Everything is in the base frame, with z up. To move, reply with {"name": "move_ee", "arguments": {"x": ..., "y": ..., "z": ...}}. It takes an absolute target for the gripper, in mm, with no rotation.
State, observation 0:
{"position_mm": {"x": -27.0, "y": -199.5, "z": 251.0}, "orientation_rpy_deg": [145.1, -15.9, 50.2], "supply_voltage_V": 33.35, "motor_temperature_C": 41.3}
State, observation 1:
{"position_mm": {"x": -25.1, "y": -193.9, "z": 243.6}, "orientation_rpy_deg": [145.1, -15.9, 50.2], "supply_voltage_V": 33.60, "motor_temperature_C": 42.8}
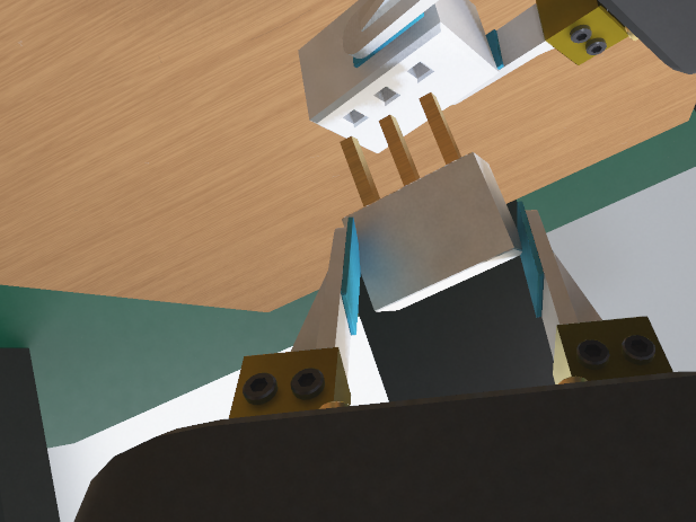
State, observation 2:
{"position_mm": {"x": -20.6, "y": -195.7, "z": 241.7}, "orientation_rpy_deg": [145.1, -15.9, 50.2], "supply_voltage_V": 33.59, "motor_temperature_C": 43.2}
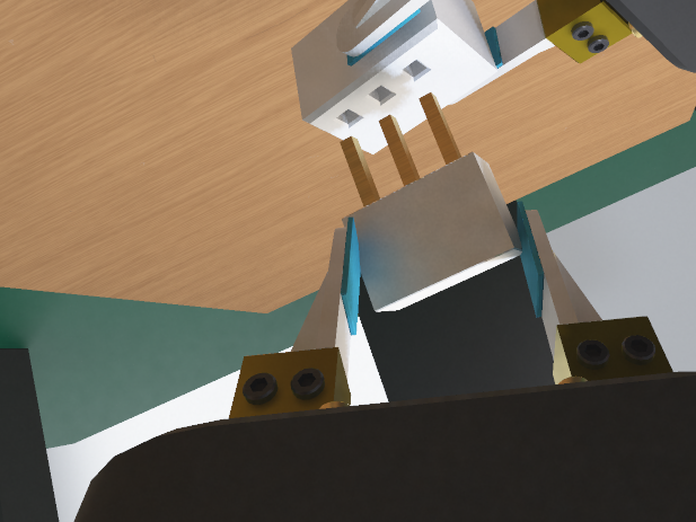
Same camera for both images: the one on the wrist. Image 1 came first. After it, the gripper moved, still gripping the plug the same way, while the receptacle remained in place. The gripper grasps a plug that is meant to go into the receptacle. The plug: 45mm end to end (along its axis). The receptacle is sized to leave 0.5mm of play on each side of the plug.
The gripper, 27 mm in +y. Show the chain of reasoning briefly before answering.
Now at {"x": -20.6, "y": -195.7, "z": 241.7}
Move by {"x": 0.0, "y": 27.0, "z": 0.0}
x: -20.6 + 0.0 = -20.6
y: -195.7 + 27.0 = -168.7
z: 241.7 + 0.0 = 241.7
Answer: {"name": "move_ee", "arguments": {"x": -20.6, "y": -168.7, "z": 241.7}}

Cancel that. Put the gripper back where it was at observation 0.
{"name": "move_ee", "arguments": {"x": -27.0, "y": -199.5, "z": 251.0}}
